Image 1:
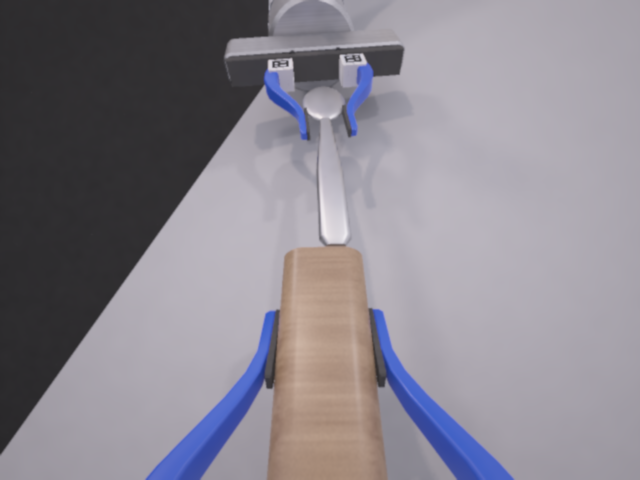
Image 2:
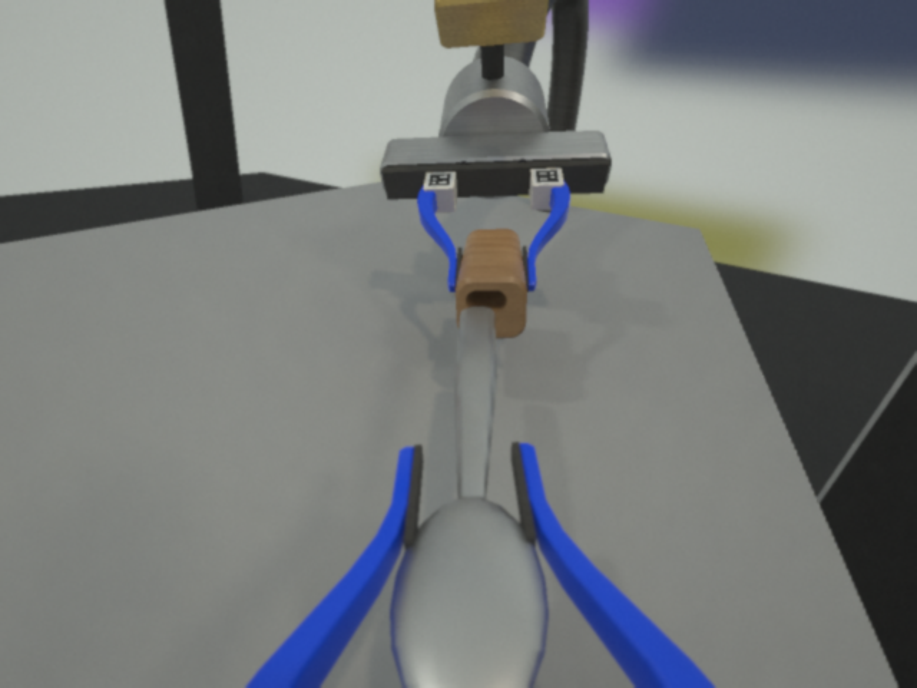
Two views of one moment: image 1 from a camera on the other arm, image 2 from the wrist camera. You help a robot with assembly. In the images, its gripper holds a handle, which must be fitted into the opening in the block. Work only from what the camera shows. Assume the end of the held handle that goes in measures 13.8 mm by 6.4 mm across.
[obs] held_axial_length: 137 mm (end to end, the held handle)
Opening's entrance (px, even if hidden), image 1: (328, 259)
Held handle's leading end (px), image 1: (336, 246)
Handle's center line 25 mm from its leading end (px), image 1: (332, 203)
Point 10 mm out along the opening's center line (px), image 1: (327, 239)
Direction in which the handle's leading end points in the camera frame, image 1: [0.03, 0.78, -0.62]
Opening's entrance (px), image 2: (486, 301)
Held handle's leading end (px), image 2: (477, 311)
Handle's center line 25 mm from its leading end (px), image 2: (476, 341)
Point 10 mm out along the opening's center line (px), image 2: (485, 311)
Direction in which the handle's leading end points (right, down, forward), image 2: [0.05, -0.50, 0.87]
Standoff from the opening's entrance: 7 mm
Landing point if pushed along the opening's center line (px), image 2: (478, 303)
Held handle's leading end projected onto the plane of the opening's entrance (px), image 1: (336, 260)
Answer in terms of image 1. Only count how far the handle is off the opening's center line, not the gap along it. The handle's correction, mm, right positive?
-3 mm
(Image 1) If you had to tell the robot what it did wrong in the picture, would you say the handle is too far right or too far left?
I'd say it's too far right.
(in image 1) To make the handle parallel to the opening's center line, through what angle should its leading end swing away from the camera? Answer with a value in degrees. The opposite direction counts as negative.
0
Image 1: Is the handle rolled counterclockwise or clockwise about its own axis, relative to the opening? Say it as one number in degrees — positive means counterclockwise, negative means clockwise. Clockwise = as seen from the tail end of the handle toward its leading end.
0
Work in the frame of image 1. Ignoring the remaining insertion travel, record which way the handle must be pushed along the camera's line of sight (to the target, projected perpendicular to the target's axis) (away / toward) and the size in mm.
Toward, 1 mm
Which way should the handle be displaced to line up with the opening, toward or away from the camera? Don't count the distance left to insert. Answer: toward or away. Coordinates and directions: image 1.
toward
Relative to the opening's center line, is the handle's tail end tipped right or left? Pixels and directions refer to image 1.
Left
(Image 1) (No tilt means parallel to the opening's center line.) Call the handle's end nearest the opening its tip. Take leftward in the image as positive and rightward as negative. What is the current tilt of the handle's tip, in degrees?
-2°
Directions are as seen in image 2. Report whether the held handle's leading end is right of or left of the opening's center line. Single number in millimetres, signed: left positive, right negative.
3
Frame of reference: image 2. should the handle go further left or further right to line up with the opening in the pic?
further right
